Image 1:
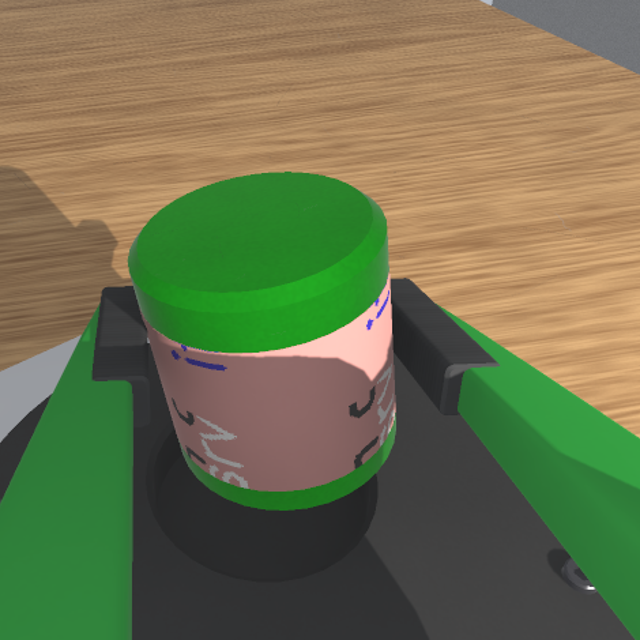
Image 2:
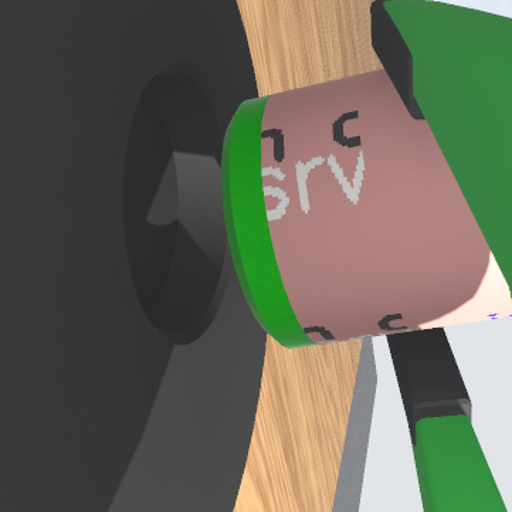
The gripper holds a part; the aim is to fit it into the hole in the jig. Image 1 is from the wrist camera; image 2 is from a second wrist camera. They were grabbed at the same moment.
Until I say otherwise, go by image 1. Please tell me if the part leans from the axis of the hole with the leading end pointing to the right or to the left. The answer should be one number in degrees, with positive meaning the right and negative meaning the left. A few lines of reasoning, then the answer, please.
Leading end at (285, 427)
30 mm back along its center line: (264, 305)
If it were straight, that would be at (291, 309)
The difference has a component of 26.6 px to the left
At about 5.88 px/mm, that's 26.6 / 5.88 = 4.5 mm
Its back end leans asin(4.5 / 30) = 9° that way, so its leading end points to the right
=> 9

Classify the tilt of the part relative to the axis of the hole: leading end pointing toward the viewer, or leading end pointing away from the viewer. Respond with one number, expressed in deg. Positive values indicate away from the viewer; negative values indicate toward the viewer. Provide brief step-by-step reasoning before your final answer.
If it were straight, the part would be seen about 41° from end-on
It's seen about 44° from end-on
Its back end leans 44 - 41 = 3° away from the viewer, so its leading end points toward the viewer
=> -3

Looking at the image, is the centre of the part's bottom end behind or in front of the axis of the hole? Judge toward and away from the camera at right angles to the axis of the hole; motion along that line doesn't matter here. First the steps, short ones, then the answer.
Image 1: leading end at (285, 427), hole at (259, 471)
Image 2: leading end at (264, 222), hole at (190, 199)
Let g be the gap along the axis, d the offset away from image 1's camera, and s the offset to the right in image 1
s ≈ 4.9 mm
In image 1 it looks 8.6 mm out along the axis: 0.6 g + 0.8 d - 0.02 s = 8.6
In image 2 it looks 12.2 mm out along the axis: 0.92 g + 0.38 d + 0.1 s = 12.2
Solving: g = 11.9 mm, d = 1.9 mm
=> behind

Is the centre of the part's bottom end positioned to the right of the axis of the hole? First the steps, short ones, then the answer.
Leading end at (285, 427), hole at (259, 471)
Gap along the axis ≈ 12.0 mm
Pushed straight in, it lands at (283, 465)
Its miss has a component of 23.8 px to the right
Scale that way ≈ 4.88 px/mm
Offset = 23.8 / 4.88 = 4.9 mm
=> yes

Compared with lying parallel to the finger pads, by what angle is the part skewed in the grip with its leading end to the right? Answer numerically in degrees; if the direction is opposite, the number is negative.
12

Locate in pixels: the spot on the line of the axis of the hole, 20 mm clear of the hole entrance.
(260, 404)

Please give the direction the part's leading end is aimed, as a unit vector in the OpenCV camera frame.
[0.21, 0.83, 0.52]

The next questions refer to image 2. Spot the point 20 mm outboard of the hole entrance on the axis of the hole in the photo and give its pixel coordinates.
(305, 196)

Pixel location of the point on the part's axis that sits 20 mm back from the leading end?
(380, 201)

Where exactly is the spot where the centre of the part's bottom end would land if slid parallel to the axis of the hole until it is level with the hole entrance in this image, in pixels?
(197, 224)

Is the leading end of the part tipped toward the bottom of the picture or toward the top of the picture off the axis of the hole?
down

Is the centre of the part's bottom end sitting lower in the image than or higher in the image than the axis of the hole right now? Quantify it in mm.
4.2 mm lower
